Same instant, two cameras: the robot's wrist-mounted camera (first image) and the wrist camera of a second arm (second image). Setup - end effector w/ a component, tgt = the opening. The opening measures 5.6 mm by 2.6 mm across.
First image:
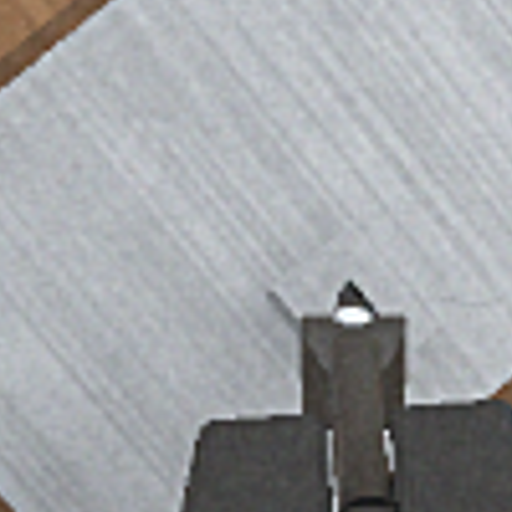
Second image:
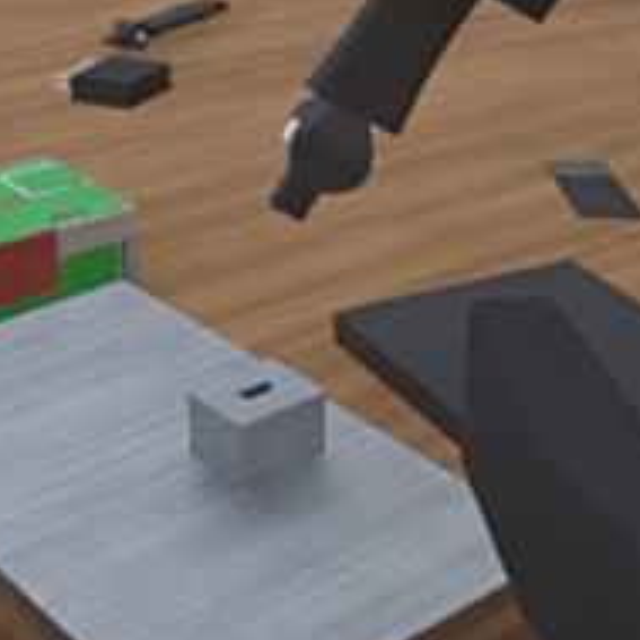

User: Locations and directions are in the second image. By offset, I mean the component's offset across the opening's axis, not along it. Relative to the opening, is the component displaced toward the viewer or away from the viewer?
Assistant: Toward the viewer
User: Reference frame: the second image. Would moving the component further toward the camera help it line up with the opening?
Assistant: No
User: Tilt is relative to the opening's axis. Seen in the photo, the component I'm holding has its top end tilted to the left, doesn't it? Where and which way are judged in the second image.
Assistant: No
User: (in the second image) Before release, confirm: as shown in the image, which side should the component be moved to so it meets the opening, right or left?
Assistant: Left
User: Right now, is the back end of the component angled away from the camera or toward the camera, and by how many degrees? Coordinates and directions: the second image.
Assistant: Toward the camera, 5 degrees
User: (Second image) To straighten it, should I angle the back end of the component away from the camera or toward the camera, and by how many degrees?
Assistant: Away from the camera, 5 degrees
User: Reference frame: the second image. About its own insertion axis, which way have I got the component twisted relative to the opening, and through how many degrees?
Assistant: Clockwise, through 38 degrees.
